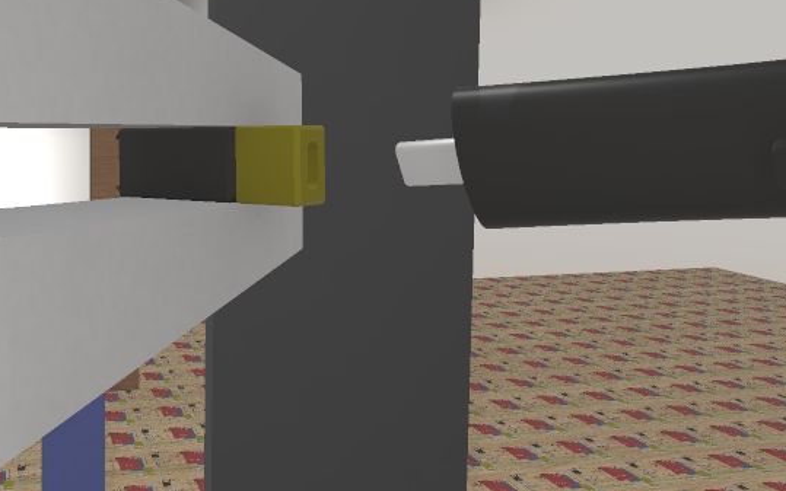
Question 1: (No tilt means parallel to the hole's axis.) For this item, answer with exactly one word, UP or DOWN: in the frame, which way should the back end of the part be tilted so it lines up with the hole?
DOWN
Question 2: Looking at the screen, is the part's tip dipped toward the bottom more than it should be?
Yes
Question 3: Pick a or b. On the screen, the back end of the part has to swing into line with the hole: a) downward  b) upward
a
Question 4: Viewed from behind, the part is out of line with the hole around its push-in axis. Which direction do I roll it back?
Clockwise
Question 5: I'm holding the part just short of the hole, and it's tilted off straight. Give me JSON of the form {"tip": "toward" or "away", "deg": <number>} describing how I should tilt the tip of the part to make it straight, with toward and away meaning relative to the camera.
{"tip": "away", "deg": 4}
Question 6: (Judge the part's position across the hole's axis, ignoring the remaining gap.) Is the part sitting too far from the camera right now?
Yes
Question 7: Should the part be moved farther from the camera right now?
No
